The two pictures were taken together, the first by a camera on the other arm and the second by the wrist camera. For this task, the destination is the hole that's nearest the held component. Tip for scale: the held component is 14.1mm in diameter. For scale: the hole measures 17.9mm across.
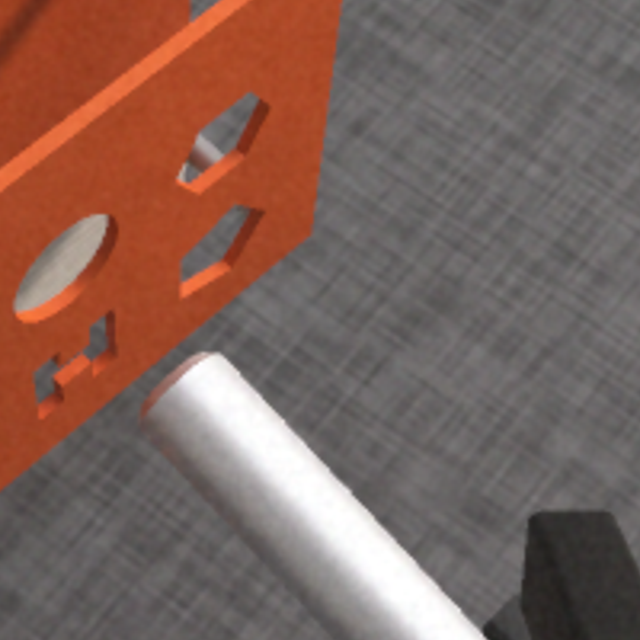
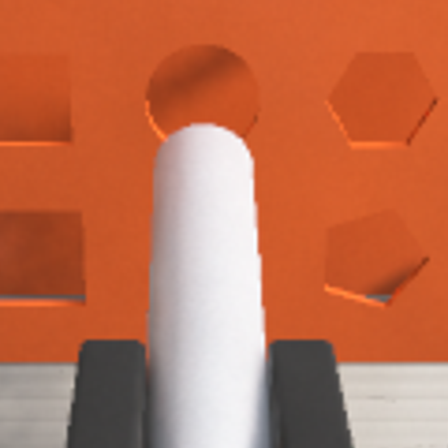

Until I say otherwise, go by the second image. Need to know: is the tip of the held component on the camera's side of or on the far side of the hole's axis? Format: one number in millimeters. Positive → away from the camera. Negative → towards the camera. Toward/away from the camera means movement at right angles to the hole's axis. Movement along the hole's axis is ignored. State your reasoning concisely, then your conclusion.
The second image: tip at [202, 162], hole at [203, 100]
The first image: tip at [171, 382], hole at [66, 268]
Let g be the gap along the axis, d the offset away from the second image's camera, and s the offset to the right in the second image
s ≈ -0.3 mm
In the second image it looks 8.9 mm out along the axis: 0.29 g + 0.96 d = 8.9
In the first image it looks 19.5 mm out along the axis: 0.91 g + 0.39 d + 0.12 s = 19.5
Solving: g = 20.1 mm, d = 3.2 mm
Answer: 3.2
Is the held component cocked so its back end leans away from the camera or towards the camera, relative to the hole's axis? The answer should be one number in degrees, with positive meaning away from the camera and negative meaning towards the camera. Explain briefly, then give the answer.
If it were straight, the held component would be seen about 19° from end-on
It's seen about 30° from end-on
Its back end leans 30 - 19 = 11° away from the camera, so its tip points towards the camera
Answer: 11
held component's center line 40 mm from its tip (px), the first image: [386, 614]
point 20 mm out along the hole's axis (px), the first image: [172, 369]
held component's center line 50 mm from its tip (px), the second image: [206, 376]
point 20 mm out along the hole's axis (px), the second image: [204, 141]
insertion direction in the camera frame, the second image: [0.00, -0.44, 0.90]
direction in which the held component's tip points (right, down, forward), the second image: [0.00, -0.59, 0.80]
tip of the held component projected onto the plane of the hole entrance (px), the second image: [201, 119]
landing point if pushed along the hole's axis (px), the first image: [66, 281]
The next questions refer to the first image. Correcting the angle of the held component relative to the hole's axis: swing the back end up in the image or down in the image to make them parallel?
up
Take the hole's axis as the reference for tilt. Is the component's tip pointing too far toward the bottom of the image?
No
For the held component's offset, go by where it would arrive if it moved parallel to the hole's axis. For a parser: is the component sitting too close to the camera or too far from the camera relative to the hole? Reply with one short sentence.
It is too far from the camera.
